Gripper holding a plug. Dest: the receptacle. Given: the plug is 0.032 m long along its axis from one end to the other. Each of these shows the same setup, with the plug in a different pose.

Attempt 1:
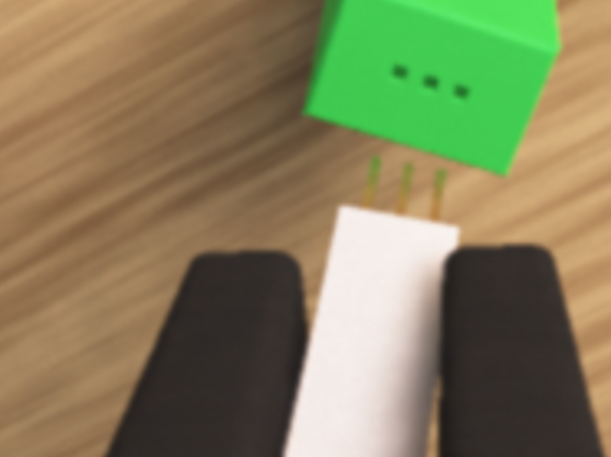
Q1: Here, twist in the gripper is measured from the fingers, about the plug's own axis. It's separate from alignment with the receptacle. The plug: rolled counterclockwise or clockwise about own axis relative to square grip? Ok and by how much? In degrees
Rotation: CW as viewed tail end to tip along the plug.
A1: clockwise, 11°
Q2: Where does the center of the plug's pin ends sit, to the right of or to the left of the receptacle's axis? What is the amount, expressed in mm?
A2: left, 1.2 mm
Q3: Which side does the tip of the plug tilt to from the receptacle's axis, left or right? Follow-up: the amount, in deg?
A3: right, 4°

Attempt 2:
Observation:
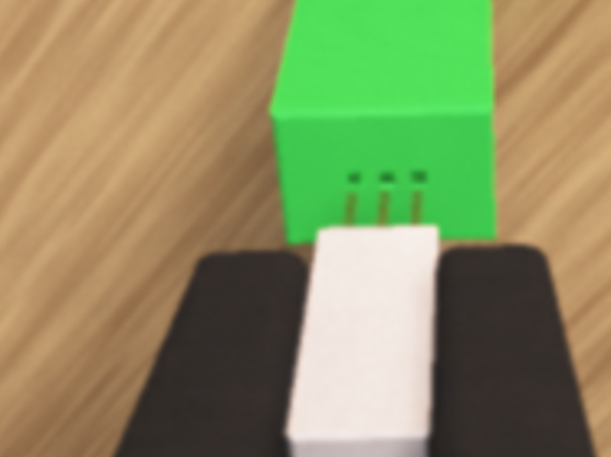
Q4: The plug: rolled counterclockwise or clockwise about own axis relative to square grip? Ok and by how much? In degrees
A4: 0°
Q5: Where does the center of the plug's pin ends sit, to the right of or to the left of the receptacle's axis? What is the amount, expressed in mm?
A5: 0.0 mm
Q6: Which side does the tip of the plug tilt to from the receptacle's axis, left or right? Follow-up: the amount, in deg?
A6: 0°
